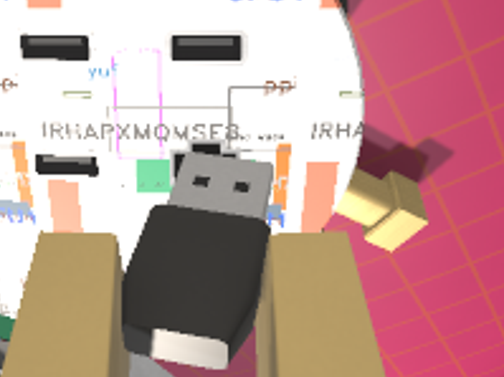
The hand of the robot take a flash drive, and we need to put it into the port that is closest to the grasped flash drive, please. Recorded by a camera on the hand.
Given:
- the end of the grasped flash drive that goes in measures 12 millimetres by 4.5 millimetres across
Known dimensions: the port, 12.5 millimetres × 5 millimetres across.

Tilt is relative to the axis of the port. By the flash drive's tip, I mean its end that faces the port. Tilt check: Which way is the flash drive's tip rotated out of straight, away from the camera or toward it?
The tip is rotated 5° toward the camera.

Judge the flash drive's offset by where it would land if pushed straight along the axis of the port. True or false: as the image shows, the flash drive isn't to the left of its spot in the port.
True

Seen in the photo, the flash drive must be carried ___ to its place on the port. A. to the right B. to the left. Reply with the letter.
B

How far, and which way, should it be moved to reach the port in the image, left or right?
3 mm left

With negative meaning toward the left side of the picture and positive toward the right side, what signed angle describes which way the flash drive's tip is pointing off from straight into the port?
+13°

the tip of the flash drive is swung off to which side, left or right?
right

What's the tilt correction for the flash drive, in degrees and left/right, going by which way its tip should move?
13° left
